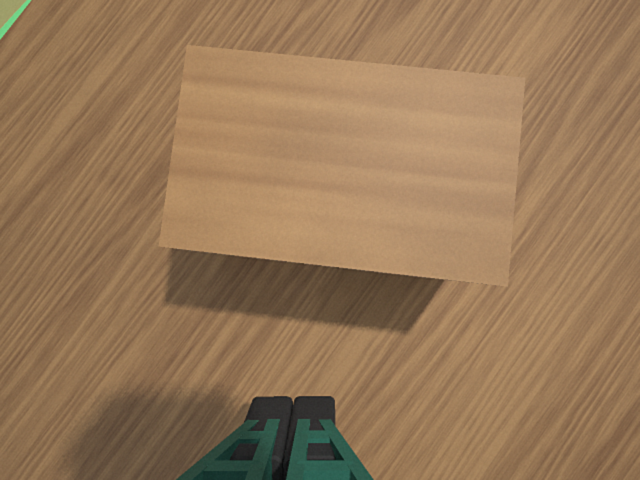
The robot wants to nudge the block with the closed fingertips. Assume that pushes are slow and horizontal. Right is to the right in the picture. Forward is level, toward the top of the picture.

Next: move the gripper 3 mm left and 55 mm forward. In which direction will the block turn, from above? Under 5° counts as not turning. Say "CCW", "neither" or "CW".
CW

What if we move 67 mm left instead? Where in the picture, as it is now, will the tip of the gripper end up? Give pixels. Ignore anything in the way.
[33, 412]

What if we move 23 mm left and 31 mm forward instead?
[207, 291]

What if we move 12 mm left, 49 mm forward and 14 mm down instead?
[258, 226]

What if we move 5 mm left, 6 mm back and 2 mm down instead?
[275, 437]
